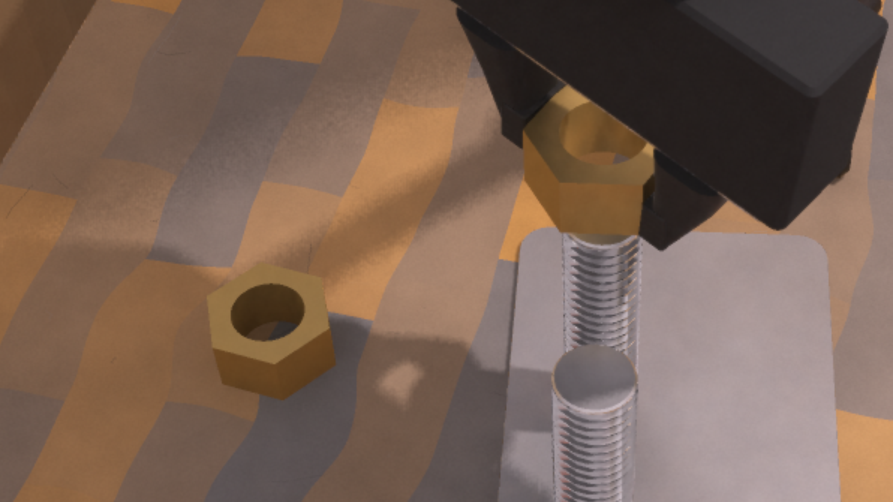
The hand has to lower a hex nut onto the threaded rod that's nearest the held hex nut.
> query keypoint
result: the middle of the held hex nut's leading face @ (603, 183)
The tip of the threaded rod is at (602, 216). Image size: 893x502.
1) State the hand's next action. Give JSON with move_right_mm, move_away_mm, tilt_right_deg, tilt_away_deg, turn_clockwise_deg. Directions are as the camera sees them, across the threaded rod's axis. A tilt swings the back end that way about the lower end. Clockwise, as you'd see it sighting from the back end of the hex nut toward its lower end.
{"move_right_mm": 0.0, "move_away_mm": -0.2, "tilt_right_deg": 0, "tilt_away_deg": 0, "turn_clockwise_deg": 0}
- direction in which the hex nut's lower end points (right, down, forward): [0.00, 0.61, 0.79]
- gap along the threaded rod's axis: 13.7 mm
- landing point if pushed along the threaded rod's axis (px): (602, 216)
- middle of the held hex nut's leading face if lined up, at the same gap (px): (603, 184)
